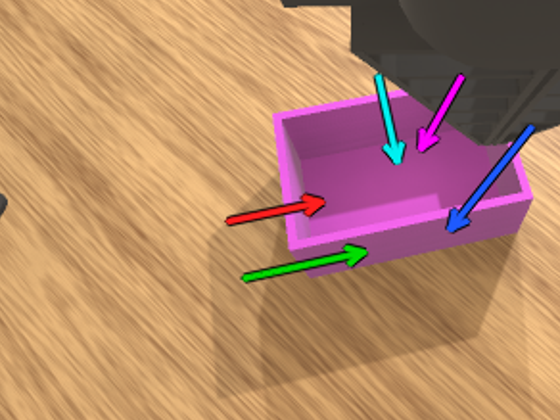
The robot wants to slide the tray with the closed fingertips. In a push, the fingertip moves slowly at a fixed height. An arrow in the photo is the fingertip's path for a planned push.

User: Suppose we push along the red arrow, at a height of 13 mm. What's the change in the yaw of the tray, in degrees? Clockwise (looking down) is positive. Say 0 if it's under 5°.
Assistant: 0
